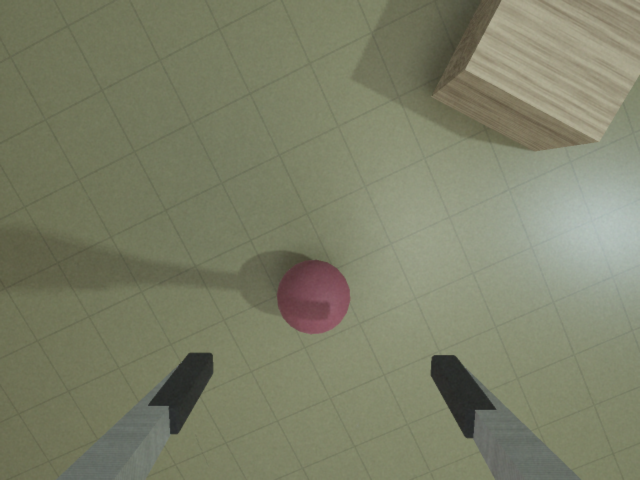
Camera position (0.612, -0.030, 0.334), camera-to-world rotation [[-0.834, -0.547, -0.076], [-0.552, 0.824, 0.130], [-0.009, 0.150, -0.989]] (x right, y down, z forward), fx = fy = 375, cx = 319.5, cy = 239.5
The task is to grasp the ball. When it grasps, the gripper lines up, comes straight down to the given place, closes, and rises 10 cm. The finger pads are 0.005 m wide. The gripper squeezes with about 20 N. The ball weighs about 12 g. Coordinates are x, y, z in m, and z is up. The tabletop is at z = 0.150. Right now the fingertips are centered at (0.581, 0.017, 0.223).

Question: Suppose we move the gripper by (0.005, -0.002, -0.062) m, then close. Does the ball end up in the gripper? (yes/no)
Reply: yes
